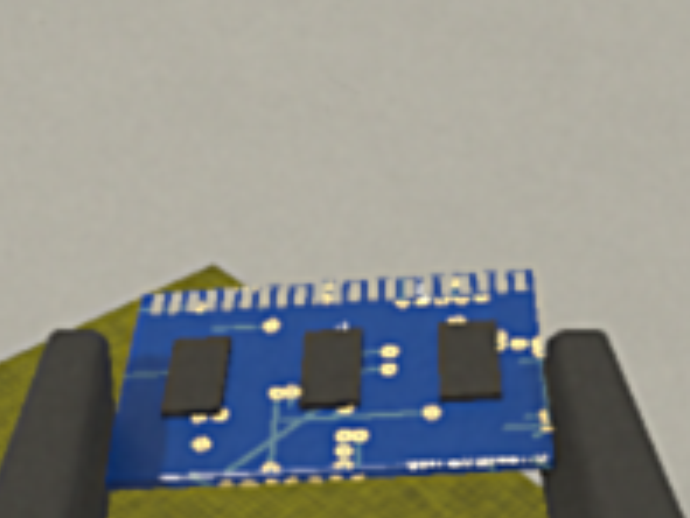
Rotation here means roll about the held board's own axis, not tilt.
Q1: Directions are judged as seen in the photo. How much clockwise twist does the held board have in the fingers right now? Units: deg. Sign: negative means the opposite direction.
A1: -6.9

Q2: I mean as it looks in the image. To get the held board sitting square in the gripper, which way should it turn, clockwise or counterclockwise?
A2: Clockwise

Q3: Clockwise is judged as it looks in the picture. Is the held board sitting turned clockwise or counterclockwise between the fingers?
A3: Counterclockwise
